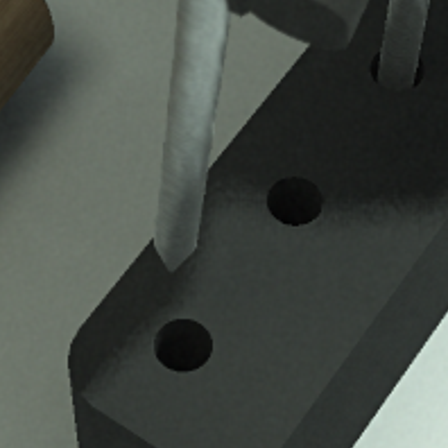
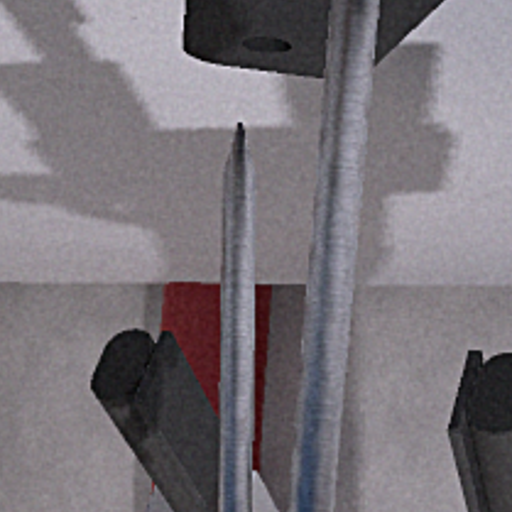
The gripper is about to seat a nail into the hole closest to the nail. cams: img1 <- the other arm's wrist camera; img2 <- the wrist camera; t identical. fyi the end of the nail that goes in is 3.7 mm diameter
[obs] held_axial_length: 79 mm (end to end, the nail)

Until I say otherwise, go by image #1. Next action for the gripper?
Swing the nail's back end 4 deg left, pivoting on its tip. Shift the nail 1.0 mm right and 3.0 mm to the near side. Then slide it straight in.
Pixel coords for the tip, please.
(171, 269)
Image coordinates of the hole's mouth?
(183, 345)
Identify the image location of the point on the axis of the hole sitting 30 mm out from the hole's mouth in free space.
(183, 175)
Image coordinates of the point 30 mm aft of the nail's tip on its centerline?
(194, 88)
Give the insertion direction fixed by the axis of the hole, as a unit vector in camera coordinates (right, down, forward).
[-0.01, 0.50, 0.87]
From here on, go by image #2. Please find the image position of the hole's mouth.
(266, 45)
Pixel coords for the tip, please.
(239, 122)
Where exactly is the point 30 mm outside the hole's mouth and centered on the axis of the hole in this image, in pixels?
(244, 322)
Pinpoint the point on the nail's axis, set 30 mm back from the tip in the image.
(236, 402)
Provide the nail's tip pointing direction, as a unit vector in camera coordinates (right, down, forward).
[0.01, -0.99, -0.10]
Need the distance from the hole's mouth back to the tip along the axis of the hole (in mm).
9.0 mm
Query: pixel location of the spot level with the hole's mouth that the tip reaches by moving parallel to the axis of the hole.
(246, 36)
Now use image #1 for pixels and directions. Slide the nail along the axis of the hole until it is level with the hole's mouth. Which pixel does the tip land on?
(172, 315)
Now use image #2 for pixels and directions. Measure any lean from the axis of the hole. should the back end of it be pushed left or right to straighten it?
left
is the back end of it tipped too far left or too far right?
right
